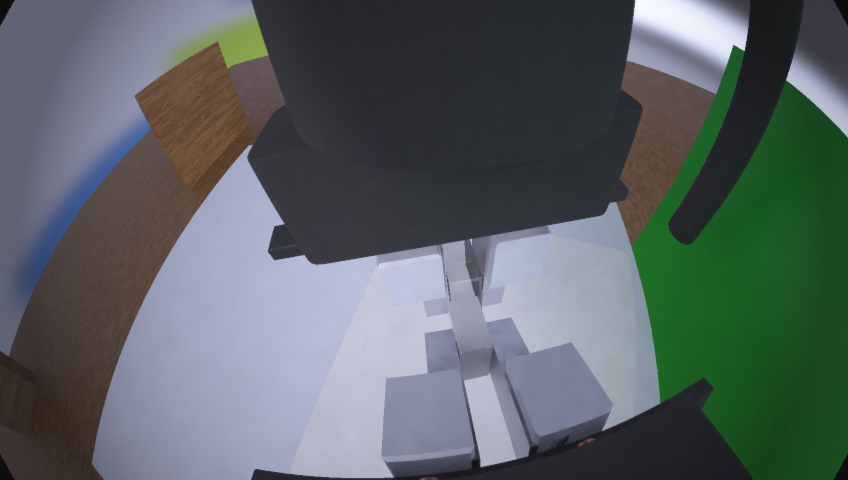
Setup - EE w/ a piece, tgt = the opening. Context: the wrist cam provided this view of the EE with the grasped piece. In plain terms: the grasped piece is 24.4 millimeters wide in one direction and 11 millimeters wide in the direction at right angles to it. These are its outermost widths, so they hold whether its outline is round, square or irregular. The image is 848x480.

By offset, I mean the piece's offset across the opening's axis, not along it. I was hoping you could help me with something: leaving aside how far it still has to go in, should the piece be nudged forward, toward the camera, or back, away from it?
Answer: back
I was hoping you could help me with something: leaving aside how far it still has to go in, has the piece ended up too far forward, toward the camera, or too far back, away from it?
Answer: forward
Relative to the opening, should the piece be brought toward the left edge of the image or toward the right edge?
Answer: It should be brought toward the right edge.
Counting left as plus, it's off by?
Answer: 2.4 mm
